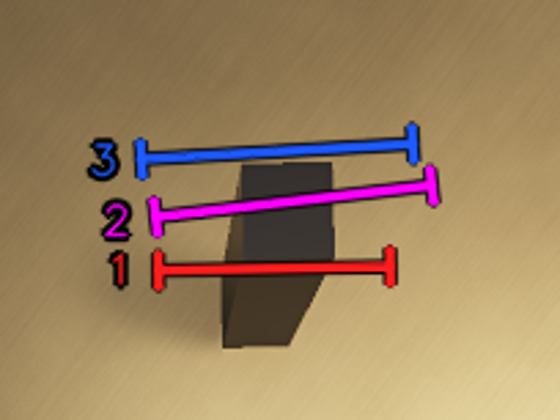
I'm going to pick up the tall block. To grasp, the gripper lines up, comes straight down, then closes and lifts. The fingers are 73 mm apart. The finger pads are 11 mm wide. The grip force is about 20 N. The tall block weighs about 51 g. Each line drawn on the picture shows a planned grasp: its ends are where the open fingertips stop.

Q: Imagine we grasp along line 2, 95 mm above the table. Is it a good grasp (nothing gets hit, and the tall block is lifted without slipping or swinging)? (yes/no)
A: no
